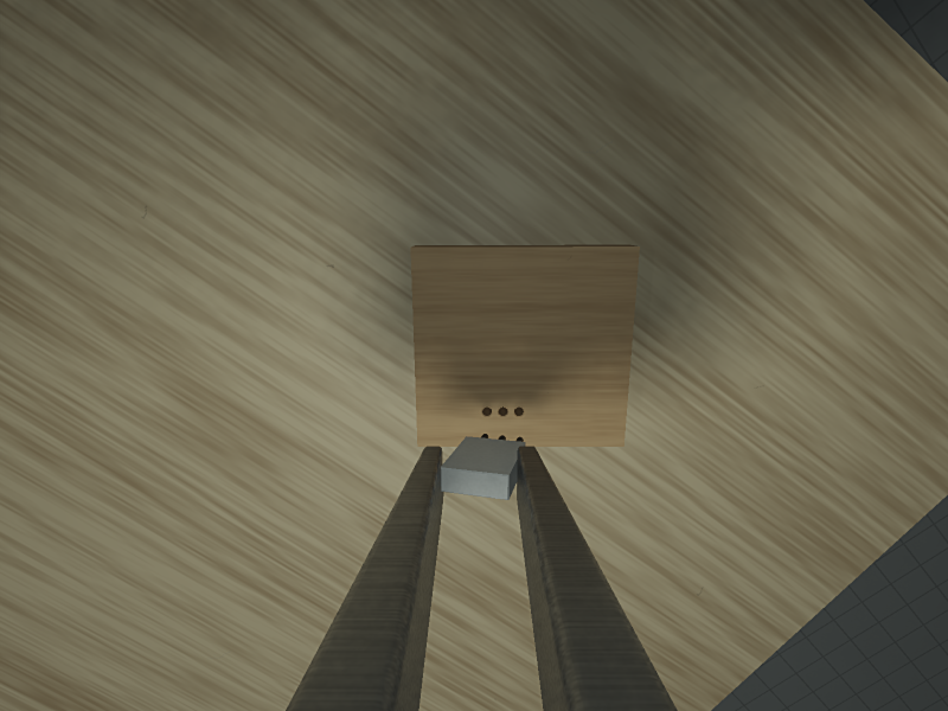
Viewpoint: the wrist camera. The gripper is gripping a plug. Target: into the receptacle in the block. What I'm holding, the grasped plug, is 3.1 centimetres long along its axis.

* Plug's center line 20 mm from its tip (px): (485, 465)
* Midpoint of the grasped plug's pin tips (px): (502, 438)
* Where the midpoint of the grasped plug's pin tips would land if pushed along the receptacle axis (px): (500, 415)
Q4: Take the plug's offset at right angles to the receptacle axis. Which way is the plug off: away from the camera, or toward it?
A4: away
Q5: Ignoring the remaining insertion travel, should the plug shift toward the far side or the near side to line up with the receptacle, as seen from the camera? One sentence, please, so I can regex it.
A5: It should shift toward the near side.
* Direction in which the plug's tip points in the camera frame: [0.26, -0.18, 0.95]
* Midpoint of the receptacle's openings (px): (503, 412)
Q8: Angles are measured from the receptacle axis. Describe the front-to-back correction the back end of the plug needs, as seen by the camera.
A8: Leaning away from the camera
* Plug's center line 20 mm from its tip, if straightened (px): (506, 472)
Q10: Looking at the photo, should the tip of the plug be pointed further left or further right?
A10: It should be pointed further left.
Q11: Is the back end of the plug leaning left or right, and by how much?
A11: Left, 14°
